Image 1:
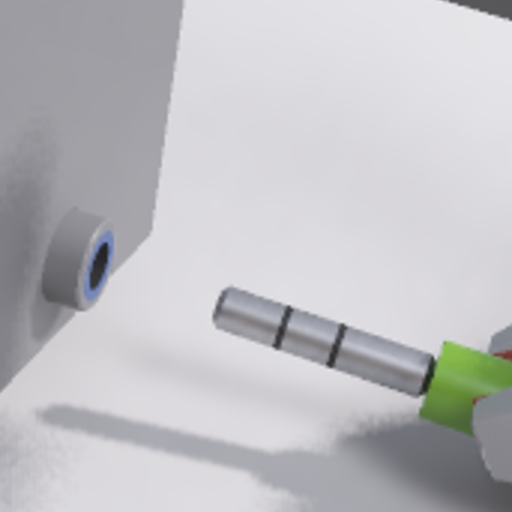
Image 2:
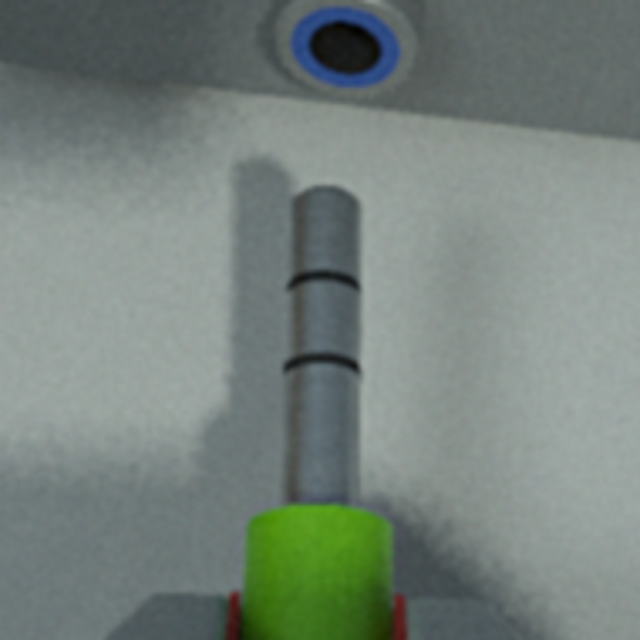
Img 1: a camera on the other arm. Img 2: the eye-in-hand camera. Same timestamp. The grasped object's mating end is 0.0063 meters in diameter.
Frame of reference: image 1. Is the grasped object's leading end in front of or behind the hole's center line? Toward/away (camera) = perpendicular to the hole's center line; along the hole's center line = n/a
Behind
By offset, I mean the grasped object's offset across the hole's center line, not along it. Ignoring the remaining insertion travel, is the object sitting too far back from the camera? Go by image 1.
Yes.
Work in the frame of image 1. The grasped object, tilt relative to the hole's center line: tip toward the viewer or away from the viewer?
Toward
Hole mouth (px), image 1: (98, 266)
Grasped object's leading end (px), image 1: (217, 305)
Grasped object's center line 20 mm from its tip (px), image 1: (358, 353)
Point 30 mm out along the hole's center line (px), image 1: (303, 326)
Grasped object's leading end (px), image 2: (326, 198)
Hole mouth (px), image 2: (345, 48)
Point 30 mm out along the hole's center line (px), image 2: (294, 305)
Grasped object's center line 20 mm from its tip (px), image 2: (321, 408)
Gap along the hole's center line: 17.5 mm
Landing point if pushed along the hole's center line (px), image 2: (352, 57)
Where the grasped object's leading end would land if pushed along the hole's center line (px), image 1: (100, 270)
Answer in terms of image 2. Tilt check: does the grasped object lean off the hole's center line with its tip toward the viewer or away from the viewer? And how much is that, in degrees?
Toward, 6 degrees
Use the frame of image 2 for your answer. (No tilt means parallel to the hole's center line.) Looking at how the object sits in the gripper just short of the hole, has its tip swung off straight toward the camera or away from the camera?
Its tip has swung 6° toward the camera.
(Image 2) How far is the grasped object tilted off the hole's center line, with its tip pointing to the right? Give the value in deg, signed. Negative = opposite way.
-8
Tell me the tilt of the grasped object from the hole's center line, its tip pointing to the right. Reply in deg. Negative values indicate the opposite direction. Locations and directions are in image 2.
-8
